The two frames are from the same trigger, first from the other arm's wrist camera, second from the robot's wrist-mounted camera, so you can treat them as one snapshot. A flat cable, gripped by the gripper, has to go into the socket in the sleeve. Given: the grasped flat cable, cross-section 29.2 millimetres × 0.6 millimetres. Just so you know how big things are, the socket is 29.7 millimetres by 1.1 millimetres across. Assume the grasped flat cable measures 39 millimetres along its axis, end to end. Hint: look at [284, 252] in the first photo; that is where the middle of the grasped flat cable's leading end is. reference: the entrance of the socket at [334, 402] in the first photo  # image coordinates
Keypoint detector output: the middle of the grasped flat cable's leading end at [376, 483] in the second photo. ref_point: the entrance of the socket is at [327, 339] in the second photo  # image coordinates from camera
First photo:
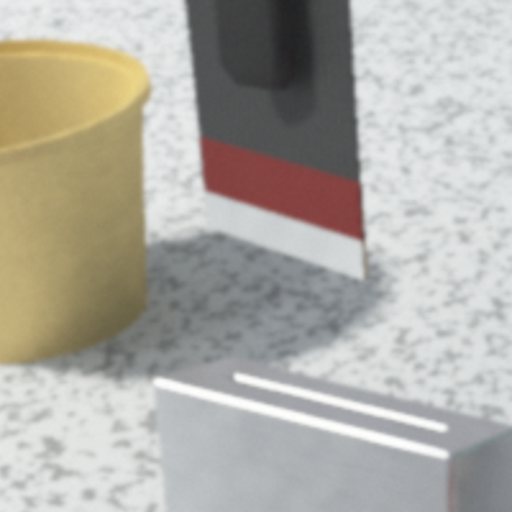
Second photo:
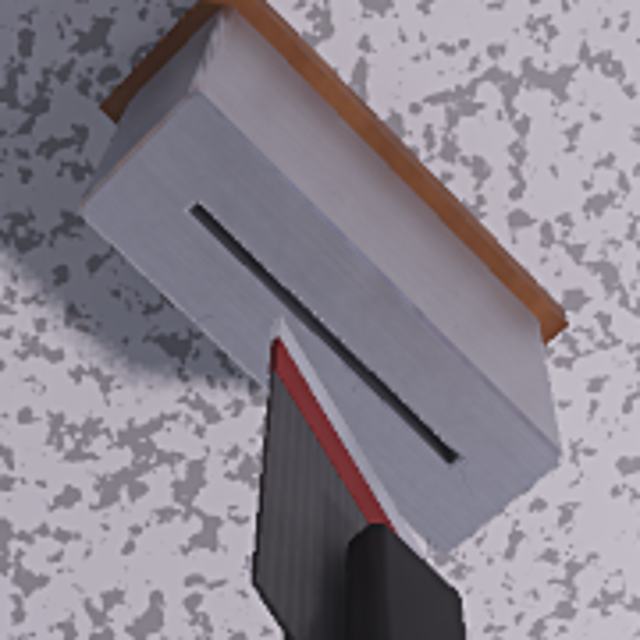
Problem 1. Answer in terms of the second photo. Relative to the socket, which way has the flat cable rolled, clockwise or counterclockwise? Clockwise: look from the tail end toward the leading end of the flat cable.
clockwise
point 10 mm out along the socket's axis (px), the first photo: [330, 314]

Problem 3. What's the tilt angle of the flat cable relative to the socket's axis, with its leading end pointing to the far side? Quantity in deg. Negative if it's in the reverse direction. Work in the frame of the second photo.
1
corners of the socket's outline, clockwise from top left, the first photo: [230, 378], [236, 376], [442, 427], [437, 429]
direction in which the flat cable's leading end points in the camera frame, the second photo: [0.03, -0.49, 0.87]
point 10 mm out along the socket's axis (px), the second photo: [323, 389]
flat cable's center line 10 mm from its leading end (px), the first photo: [276, 157]

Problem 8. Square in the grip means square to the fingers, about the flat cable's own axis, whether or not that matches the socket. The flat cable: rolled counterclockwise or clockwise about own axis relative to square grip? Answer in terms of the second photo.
clockwise
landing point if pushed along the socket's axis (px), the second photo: [378, 397]

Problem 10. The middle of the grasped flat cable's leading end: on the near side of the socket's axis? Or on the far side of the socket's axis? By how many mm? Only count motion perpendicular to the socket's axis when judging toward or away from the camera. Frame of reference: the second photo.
4.8 mm to the far side

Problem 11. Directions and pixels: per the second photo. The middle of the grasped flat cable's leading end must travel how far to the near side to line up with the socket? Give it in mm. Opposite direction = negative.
4.8

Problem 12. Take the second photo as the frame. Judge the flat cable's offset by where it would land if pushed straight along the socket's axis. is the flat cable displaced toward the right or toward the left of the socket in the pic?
toward the right

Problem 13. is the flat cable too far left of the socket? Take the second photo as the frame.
no
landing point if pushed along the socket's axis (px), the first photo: [292, 390]
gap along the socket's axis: 15.6 mm

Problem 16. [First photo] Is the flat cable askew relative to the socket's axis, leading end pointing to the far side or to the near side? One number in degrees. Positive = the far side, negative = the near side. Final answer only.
1

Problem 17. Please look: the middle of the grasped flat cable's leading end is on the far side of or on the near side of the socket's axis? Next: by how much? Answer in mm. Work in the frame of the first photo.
4.5 mm to the far side

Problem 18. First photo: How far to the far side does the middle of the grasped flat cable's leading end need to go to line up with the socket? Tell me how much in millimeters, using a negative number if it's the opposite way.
-4.5

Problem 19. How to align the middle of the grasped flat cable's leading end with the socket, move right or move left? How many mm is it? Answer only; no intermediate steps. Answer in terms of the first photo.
4.6 mm right

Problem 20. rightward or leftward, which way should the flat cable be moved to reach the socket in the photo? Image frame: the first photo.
rightward
